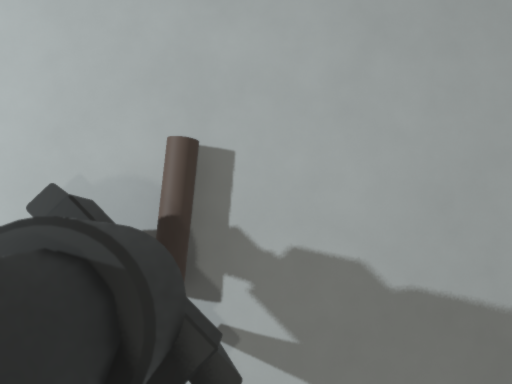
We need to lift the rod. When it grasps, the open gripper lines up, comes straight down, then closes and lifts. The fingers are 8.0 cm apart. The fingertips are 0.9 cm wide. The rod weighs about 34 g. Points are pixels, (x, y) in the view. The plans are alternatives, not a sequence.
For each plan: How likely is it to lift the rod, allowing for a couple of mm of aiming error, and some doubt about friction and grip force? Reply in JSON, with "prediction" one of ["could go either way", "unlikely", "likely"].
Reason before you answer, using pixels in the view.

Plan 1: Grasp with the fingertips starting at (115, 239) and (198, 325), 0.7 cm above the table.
Way in: clear.
The fingers overlap it by 1.5 cm from their tips.
They meet a corner or a slope.
That's too steep for friction to hold.
Answer: {"prediction": "unlikely"}

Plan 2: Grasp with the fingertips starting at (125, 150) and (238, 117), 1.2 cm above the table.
Way in: clear.
The fingers overlap it by 1.0 cm from their tips.
They meet a corner or a slope.
That's too steep for friction to hold.
Answer: {"prediction": "unlikely"}

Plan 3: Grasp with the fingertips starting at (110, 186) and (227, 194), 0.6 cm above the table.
Way in: clear.
The fingers overlap it by 1.5 cm from their tips.
Width at the pads: 2.2 cm
Once gripped, the pads press on it head-on.
Weight: about 34 g
Center of mass: (175, 214), 1.6 cm horizontally from the middle of where it's gripped
The pads can hold that.
Answer: {"prediction": "likely"}
